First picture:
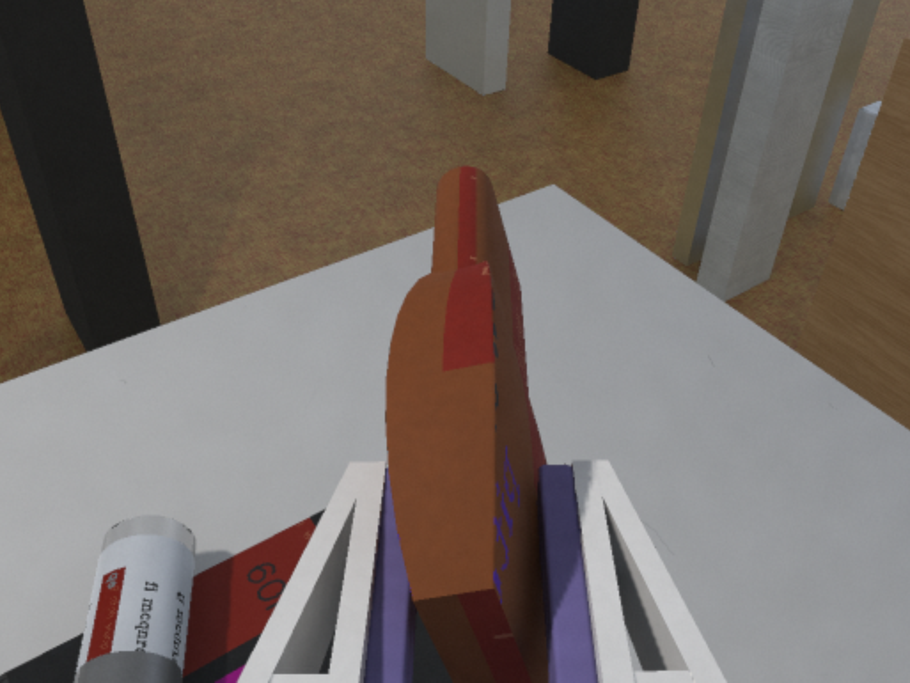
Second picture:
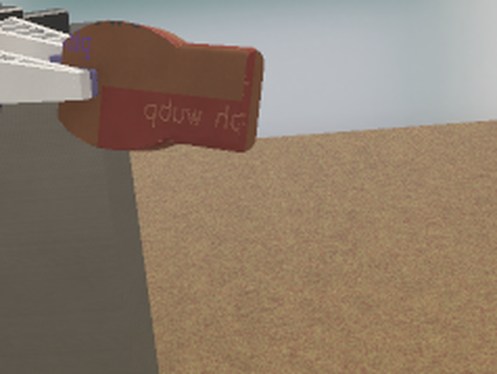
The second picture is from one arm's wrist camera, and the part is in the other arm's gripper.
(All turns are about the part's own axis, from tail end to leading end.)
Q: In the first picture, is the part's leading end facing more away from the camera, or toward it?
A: away
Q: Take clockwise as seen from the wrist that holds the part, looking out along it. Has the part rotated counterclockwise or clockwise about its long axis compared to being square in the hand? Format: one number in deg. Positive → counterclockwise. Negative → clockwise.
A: 14
